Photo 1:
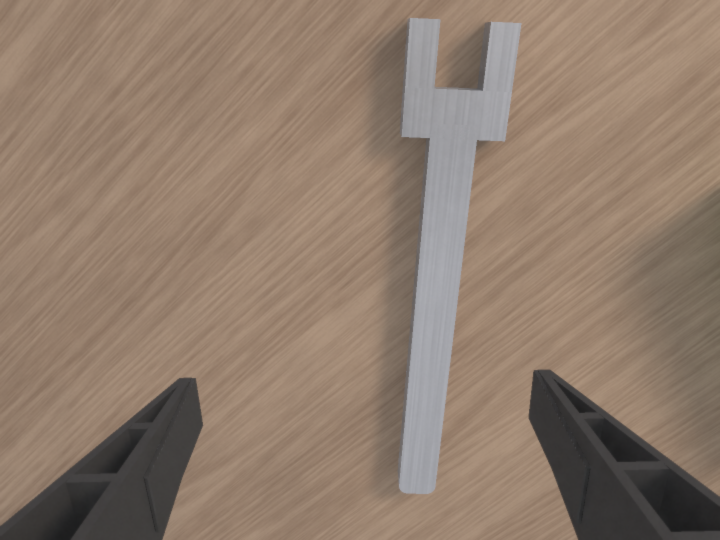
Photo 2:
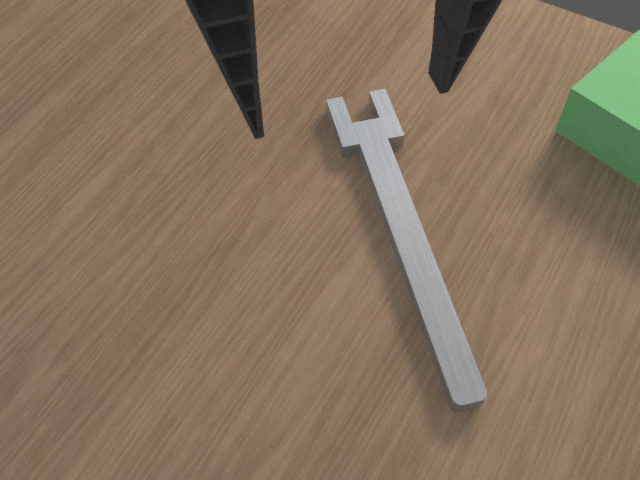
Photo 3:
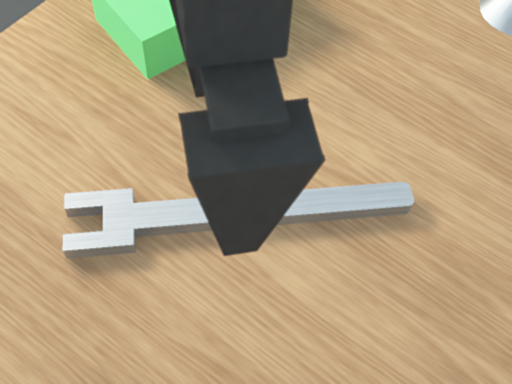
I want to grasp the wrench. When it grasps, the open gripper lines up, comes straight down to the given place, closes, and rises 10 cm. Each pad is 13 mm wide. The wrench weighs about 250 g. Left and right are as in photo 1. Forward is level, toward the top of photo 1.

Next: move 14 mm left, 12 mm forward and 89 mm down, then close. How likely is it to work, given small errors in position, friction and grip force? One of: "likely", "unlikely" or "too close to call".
unlikely

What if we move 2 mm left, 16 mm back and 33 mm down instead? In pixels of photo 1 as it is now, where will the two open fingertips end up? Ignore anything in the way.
[226, 380] and [483, 374]

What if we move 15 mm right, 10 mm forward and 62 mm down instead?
[293, 260] and [527, 255]
